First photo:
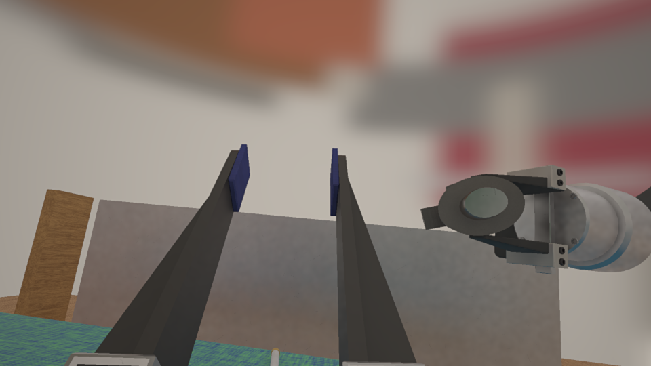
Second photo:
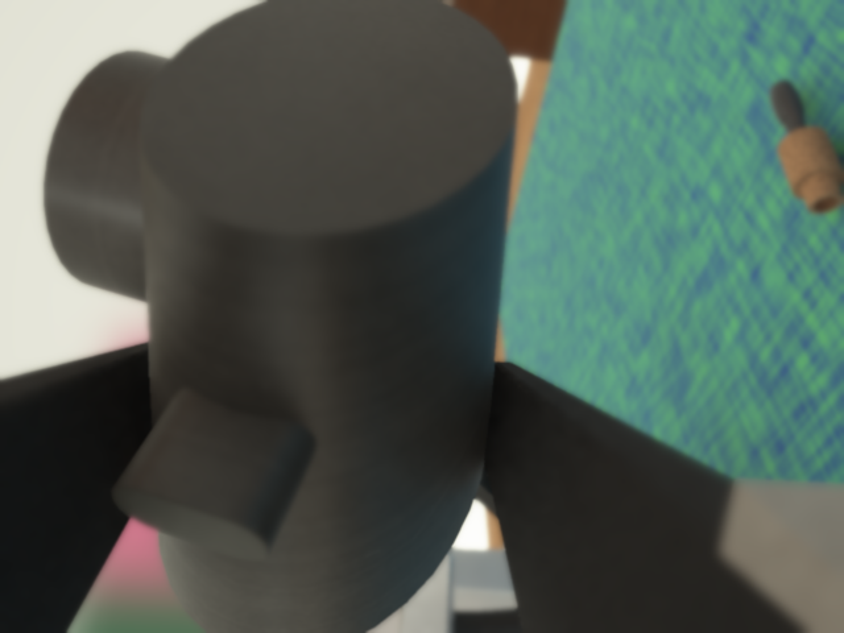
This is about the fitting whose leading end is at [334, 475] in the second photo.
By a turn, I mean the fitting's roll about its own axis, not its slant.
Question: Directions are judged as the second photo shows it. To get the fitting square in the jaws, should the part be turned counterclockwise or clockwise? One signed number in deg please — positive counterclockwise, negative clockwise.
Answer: +16
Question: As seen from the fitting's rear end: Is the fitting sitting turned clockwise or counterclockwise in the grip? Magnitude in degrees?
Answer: 16° clockwise
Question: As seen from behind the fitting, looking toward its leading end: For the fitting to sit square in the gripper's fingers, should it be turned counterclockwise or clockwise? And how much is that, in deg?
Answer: 16° counterclockwise
